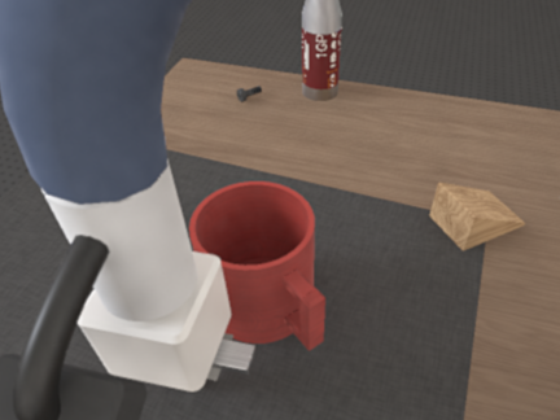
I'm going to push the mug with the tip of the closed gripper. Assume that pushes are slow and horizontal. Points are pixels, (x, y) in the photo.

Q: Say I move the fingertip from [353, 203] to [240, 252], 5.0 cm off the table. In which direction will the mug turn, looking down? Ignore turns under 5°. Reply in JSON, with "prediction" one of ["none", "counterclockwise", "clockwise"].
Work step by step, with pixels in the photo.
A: In the photo, it goes mostly left.
The center of mass is at [262, 274]. Projected to the push's height, it's at [261, 260].
The push's line passes above the center of mass.
Pushing left, above the center of mass, turns it counterclockwise.
Answer: {"prediction": "counterclockwise"}
